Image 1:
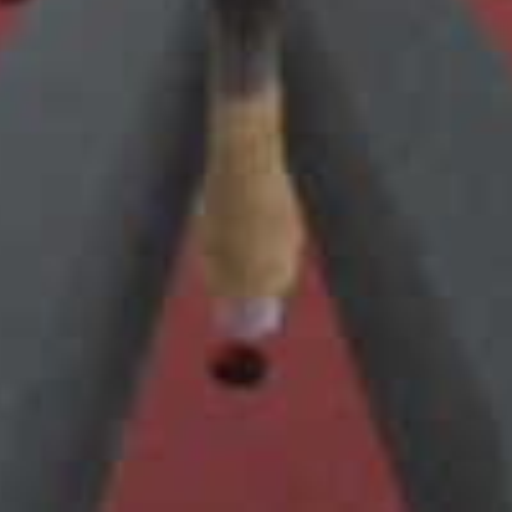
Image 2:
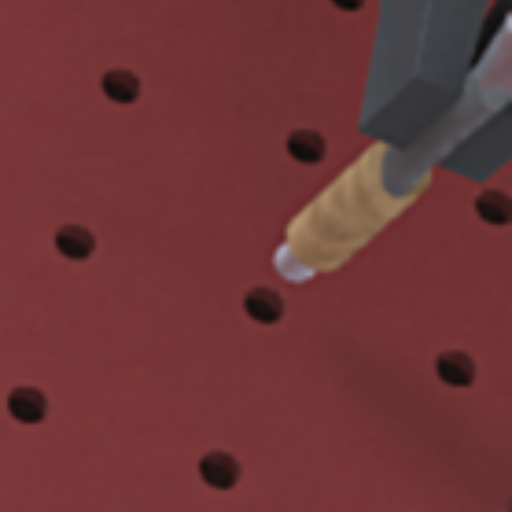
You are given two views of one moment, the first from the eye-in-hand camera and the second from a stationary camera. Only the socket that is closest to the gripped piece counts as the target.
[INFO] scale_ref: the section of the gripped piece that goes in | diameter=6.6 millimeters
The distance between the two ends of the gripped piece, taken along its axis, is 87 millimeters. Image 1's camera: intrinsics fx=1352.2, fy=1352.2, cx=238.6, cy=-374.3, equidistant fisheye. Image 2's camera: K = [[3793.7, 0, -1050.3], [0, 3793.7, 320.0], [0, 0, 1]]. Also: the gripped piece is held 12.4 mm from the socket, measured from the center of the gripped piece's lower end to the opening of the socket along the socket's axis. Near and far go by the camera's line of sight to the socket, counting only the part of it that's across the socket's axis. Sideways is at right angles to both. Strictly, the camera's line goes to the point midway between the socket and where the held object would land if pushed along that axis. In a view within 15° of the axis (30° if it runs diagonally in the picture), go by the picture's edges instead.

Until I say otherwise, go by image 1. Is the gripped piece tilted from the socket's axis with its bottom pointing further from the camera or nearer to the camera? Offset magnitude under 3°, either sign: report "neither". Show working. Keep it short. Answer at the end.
If it were straight, the gripped piece would be seen about 38° from end-on
It's seen about 38° from end-on
Its top leans 38 - 38 = 0°
Answer: neither
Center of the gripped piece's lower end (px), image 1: [247, 315]
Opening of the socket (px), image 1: [238, 364]
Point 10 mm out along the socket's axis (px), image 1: [248, 314]
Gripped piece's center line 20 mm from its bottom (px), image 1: [245, 196]
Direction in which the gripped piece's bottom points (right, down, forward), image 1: [0.01, 0.92, 0.39]
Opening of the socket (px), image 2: [265, 304]
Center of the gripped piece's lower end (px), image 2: [293, 264]
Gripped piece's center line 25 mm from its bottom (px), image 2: [359, 203]
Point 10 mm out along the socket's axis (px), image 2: [283, 279]
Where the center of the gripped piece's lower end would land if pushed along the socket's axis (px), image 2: [270, 295]
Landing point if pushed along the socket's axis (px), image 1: [235, 378]
